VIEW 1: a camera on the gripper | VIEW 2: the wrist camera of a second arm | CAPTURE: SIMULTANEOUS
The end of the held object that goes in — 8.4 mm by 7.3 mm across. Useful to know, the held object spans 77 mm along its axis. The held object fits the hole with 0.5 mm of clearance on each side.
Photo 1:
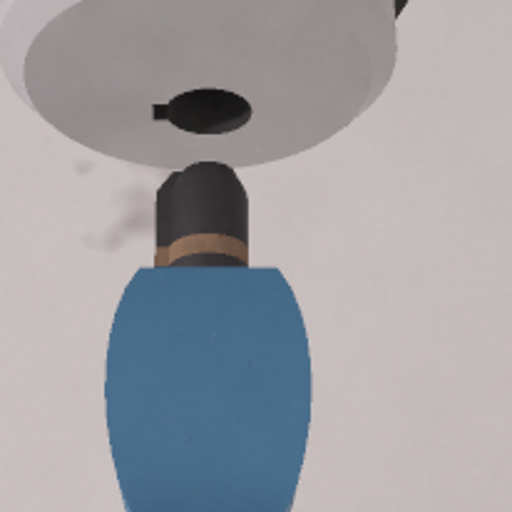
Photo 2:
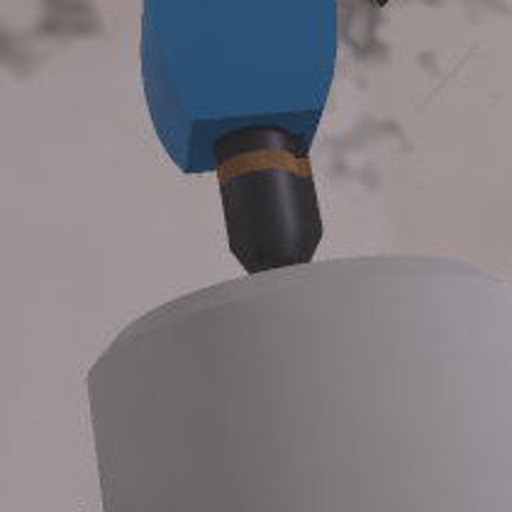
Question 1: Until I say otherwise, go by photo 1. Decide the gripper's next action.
It's lined up and straight, so slide it straight in.
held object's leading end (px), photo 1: [208, 174]
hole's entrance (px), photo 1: [208, 112]
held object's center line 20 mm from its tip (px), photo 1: [208, 376]
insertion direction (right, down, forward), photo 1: [-0.01, -0.92, 0.39]
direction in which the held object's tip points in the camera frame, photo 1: [-0.01, -0.92, 0.39]
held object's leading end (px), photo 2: [274, 266]
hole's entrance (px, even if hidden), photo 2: [286, 338]
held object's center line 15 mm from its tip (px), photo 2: [247, 115]
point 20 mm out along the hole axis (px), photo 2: [250, 131]
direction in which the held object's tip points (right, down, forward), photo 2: [0.19, 0.93, -0.30]
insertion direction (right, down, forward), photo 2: [0.19, 0.93, -0.30]
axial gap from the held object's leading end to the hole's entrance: 7 mm
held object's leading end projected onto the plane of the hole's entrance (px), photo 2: [286, 338]
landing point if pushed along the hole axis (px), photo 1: [208, 112]
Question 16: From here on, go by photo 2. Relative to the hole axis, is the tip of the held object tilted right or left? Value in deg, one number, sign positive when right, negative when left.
0
